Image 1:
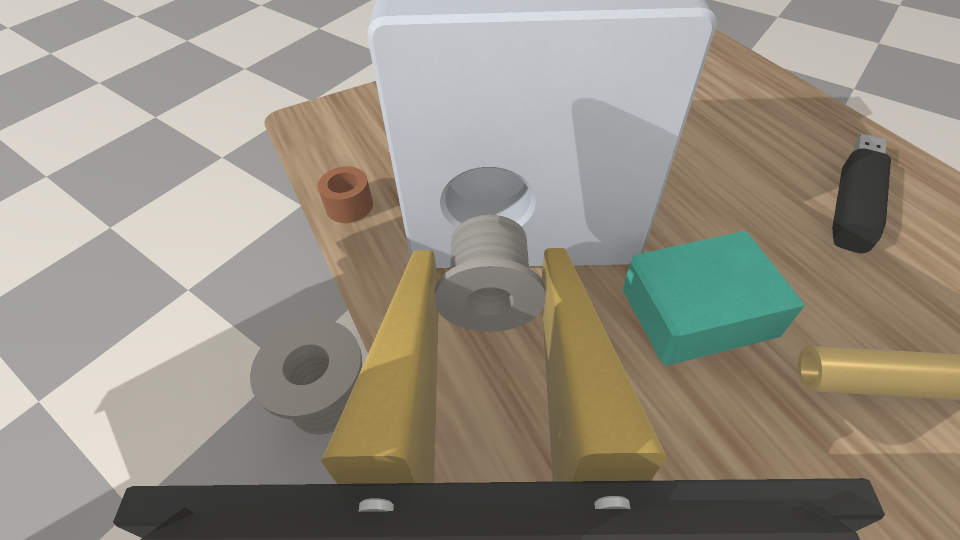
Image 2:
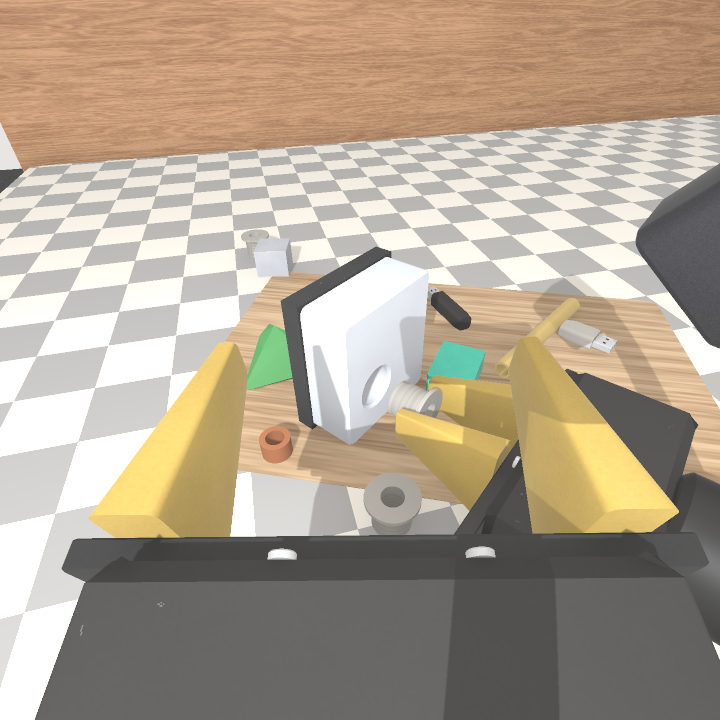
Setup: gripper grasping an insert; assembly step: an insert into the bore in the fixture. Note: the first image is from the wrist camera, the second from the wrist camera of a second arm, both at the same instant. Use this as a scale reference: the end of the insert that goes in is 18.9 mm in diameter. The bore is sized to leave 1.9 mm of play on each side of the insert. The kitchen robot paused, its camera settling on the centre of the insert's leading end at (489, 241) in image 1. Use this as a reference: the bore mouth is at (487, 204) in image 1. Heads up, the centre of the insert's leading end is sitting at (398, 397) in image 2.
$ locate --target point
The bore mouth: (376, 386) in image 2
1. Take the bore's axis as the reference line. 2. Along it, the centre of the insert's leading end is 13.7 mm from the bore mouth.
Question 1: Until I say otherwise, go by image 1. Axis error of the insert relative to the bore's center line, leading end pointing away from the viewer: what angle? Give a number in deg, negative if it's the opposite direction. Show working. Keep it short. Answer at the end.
Leading end at (489, 241)
10 mm back along its center line: (489, 272)
If it were straight, that would be at (489, 272)
The difference has a component of 0.1 px away from the viewer
At about 2.64 px/mm, that's 0.1 / 2.64 = 0.0 mm
Its rear end leans asin(0.0 / 10) = 0° that way
So: 0
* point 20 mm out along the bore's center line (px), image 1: (488, 261)
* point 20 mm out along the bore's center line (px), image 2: (408, 403)
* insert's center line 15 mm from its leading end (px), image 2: (423, 410)
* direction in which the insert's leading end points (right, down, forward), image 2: [-0.79, -0.38, 0.48]
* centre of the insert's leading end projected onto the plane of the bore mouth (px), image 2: (377, 386)
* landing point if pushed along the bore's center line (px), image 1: (488, 203)
